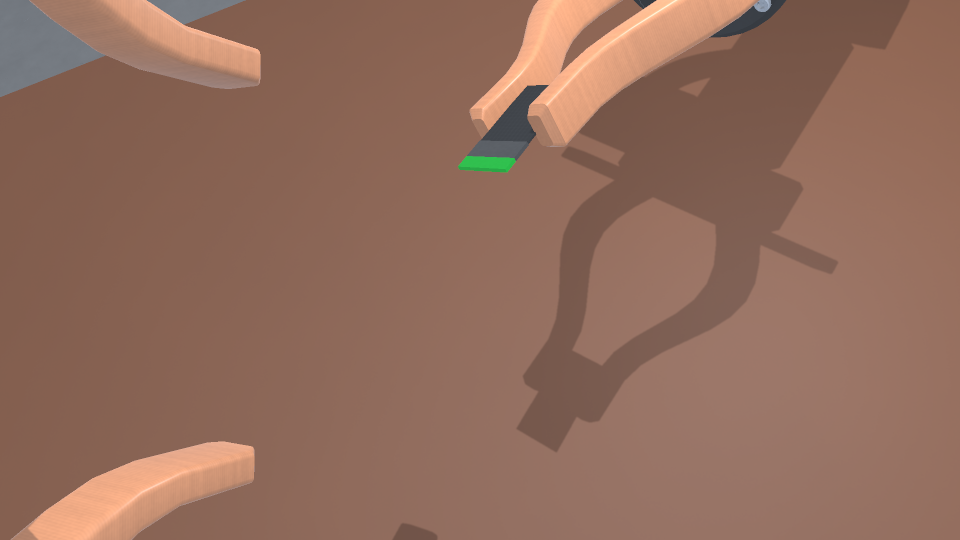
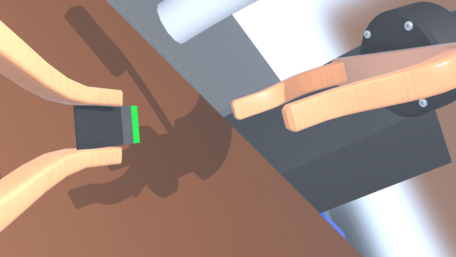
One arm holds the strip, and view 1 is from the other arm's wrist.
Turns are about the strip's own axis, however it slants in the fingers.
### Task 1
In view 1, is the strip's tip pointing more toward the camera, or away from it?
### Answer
toward

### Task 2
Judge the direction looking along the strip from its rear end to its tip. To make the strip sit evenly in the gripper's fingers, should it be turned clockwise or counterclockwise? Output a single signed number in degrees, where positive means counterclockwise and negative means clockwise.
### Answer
-5
